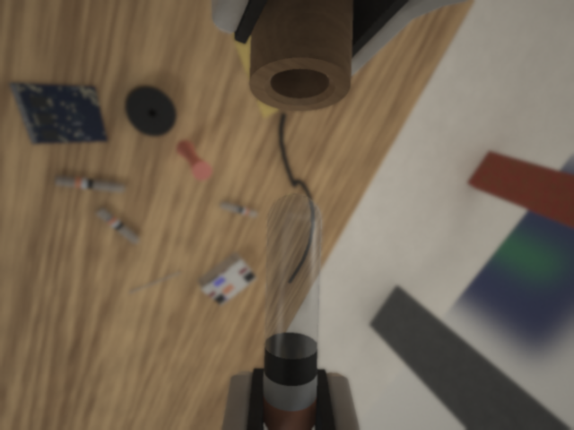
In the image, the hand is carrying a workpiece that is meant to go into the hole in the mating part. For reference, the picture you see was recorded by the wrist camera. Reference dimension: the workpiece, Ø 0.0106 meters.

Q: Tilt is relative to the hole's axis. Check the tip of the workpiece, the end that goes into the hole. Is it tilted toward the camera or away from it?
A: Toward the camera
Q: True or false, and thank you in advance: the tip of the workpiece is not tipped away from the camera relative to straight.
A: True
